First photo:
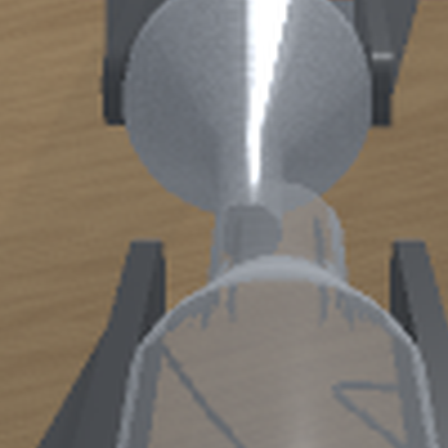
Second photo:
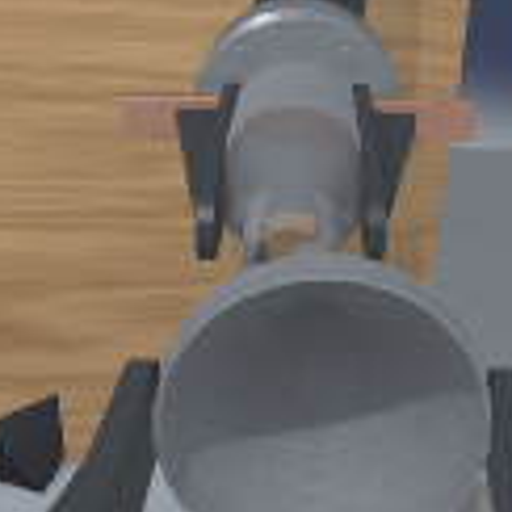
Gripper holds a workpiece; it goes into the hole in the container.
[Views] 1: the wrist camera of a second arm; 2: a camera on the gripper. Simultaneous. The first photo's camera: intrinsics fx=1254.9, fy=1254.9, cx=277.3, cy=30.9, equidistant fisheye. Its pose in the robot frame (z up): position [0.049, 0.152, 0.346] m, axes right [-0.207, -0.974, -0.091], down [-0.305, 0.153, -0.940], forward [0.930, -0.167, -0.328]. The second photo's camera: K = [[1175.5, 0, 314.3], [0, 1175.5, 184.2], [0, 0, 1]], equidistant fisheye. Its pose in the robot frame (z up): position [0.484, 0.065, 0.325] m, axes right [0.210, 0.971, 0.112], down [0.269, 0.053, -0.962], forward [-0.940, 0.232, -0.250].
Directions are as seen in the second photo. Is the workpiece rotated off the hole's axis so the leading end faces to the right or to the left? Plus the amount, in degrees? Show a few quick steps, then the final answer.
Leading end at [311, 266]
50 mm back along its center line: [318, 364]
If it were straight, that would be at [311, 364]
The difference has a component of 6.6 px to the right
At about 5.41 px/mm, that's 6.6 / 5.41 = 1.2 mm
Its tail end leans asin(1.2 / 50) = 1° that way, so its leading end points to the left
Answer: left, 1°
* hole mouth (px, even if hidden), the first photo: [277, 240]
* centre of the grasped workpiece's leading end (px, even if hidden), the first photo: [248, 233]
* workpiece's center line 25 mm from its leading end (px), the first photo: [248, 176]
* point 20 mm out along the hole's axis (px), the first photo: [277, 193]
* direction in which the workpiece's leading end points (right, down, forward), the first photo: [0.02, 0.29, -0.96]
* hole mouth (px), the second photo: [289, 261]
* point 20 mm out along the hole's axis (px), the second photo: [287, 295]
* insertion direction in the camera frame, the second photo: [0.00, -0.30, 0.95]
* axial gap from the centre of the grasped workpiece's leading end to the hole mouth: 2.8 mm
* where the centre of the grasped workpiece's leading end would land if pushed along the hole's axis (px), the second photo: [311, 262]
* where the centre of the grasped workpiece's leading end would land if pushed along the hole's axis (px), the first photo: [248, 240]

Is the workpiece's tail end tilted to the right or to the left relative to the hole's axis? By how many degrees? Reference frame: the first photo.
left, 1°
